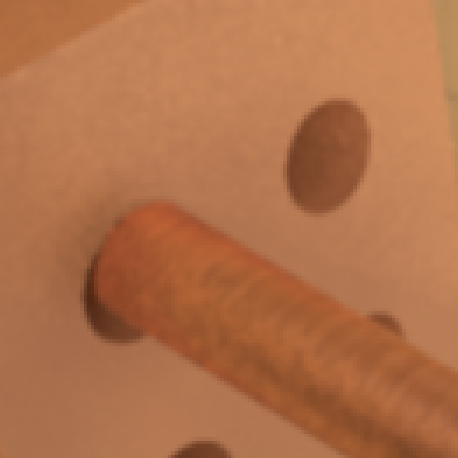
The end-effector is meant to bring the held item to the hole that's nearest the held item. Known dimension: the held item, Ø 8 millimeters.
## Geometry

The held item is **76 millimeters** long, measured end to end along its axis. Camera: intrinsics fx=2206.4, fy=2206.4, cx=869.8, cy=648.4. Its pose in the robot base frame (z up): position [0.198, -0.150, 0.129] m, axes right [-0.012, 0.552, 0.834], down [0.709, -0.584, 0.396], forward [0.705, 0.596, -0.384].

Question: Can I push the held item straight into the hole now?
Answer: Not yet. Swing the held item's tail end 5° toward the top of the picture and 7° toward the viewer, pivoting on its leading end. Move the held item 1.8 mm toward the bottom of the picture and 1.8 mm away from the viewer. Then slide it straight in.
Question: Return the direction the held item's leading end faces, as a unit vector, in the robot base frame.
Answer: [-0.16, -0.01, -0.99]
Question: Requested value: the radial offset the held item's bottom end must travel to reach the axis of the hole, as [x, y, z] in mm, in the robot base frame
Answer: [2.6, -0.1, 0.0]
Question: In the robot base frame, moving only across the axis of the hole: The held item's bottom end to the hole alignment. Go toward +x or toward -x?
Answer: +x
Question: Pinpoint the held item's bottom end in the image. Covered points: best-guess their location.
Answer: [133, 252]
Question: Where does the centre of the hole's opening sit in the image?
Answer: [134, 283]
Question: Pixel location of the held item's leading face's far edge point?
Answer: [162, 265]
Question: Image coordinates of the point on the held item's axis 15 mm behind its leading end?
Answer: [314, 361]
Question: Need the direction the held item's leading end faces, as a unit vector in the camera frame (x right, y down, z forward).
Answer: [-0.83, -0.50, 0.26]
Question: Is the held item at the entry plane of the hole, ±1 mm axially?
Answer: Yes
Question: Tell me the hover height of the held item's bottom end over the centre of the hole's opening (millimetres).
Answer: 0.7
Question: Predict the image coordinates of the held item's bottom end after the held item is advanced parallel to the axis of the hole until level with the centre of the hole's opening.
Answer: [126, 249]
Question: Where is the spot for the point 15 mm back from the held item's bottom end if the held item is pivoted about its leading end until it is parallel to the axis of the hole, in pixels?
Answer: [307, 333]
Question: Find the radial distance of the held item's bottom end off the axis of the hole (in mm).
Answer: 2.6
